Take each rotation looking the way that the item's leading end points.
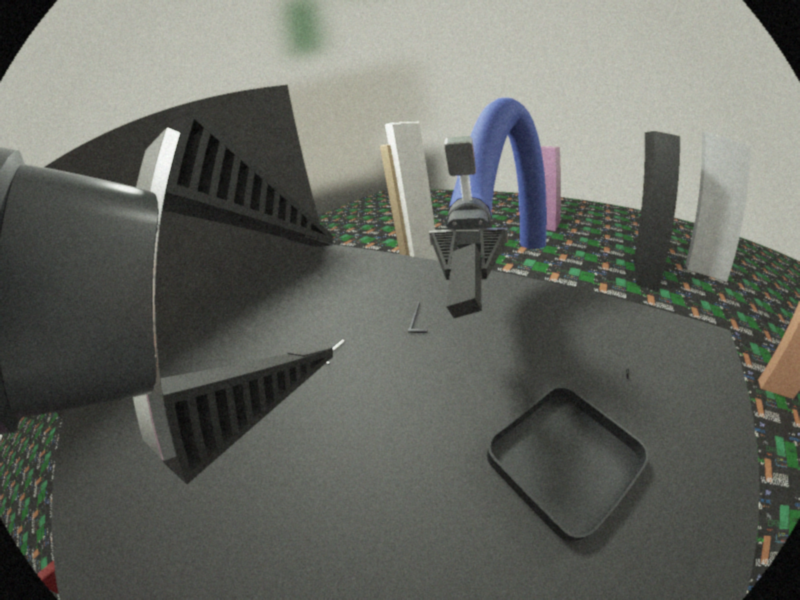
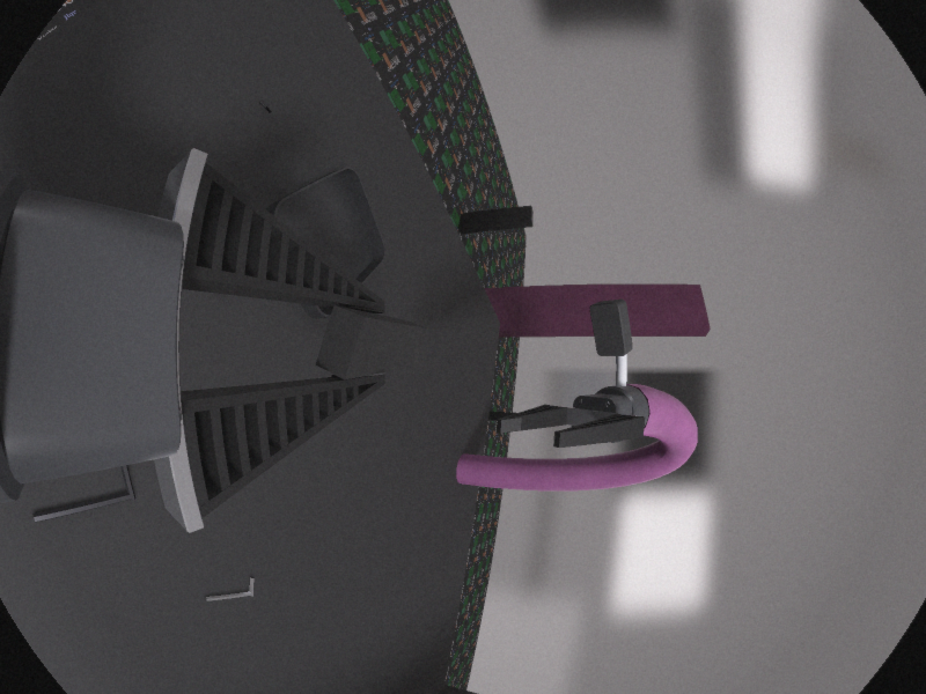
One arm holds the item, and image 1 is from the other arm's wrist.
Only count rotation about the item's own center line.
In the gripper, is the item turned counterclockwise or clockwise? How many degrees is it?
21.0° clockwise
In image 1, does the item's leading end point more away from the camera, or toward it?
toward
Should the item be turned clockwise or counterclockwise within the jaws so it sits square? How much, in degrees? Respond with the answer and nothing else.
21.0° counterclockwise
